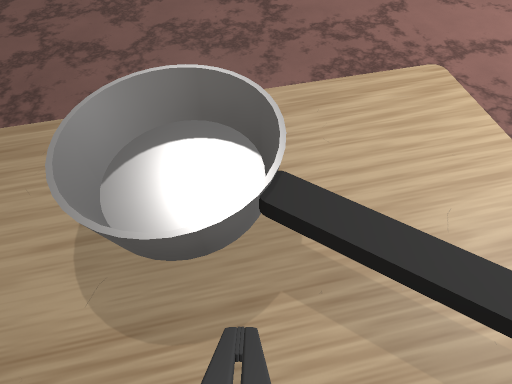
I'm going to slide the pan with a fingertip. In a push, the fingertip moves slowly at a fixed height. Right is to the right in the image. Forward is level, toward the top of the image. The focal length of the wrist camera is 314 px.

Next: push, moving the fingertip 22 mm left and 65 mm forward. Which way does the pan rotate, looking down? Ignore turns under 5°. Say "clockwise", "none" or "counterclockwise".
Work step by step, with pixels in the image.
The push goes from (241, 330) to (205, 210).
In the image, it goes mostly up.
The center of mass is at (193, 171).
The push's line passes through the center of mass.
Pushing up, through the center of mass, slides it with almost no turn.
Answer: none

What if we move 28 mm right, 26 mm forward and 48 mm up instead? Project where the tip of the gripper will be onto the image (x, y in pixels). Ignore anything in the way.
(307, 232)

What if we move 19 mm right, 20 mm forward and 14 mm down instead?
(278, 296)
